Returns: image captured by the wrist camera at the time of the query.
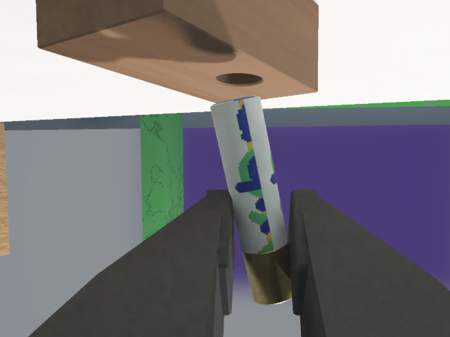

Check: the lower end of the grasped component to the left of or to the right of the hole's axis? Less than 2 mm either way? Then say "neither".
neither
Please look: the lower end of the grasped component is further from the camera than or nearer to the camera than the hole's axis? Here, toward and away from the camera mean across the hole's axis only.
Nearer
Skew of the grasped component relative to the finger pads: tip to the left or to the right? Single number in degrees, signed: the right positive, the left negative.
-12
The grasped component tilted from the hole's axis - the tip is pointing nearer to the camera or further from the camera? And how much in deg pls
9° nearer
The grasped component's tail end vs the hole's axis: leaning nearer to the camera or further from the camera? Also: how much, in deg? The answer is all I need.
9° further
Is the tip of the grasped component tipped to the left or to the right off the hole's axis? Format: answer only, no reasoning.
Left
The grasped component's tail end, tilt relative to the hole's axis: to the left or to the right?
Right
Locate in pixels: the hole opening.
(238, 80)
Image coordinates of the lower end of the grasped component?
(234, 100)
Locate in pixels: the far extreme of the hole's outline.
(238, 86)
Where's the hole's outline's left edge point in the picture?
(215, 79)
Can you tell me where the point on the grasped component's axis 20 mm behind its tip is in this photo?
(254, 194)
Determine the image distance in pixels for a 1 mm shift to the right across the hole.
4.1
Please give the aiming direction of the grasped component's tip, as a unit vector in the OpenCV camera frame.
[-0.20, -0.95, -0.24]
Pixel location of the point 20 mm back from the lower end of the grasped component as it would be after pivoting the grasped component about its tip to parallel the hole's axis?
(234, 197)
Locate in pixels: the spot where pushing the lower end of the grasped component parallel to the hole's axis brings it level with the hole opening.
(234, 58)
